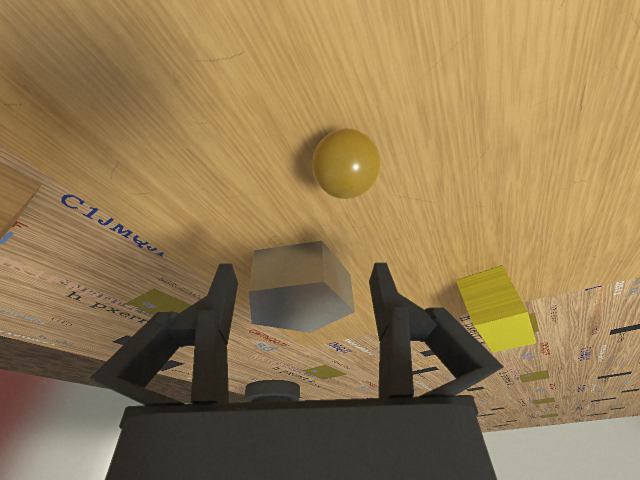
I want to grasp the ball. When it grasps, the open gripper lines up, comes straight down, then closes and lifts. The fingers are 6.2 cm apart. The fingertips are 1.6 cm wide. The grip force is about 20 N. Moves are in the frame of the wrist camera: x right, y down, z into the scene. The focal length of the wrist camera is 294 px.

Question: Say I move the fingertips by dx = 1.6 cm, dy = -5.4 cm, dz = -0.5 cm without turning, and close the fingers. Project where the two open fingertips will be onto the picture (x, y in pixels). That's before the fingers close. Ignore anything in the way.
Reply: [269, 150] and [410, 152]

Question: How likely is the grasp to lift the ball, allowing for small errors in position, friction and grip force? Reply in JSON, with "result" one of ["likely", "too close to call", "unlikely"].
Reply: {"result": "likely"}

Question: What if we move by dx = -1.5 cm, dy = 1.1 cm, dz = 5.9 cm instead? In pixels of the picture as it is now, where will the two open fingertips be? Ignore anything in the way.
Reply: [237, 280] and [332, 279]

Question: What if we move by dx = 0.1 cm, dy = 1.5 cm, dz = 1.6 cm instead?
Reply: [246, 299] and [367, 298]

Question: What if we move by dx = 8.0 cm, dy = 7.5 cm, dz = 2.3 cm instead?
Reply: [399, 411] and [512, 407]

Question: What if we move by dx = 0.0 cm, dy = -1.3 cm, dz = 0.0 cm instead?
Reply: [235, 245] and [371, 244]

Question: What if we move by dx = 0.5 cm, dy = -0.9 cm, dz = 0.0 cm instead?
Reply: [246, 254] and [382, 253]

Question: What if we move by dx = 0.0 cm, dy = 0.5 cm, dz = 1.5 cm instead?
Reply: [243, 280] and [365, 279]

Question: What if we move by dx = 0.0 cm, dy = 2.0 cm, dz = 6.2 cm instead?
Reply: [262, 294] and [355, 292]
